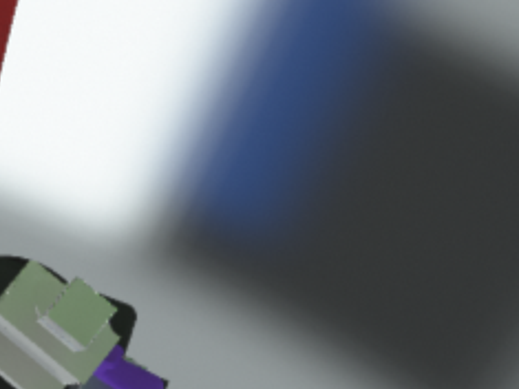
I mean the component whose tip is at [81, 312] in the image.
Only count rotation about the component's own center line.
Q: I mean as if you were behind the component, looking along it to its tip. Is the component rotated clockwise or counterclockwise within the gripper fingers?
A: counterclockwise
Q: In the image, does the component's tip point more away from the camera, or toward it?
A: toward
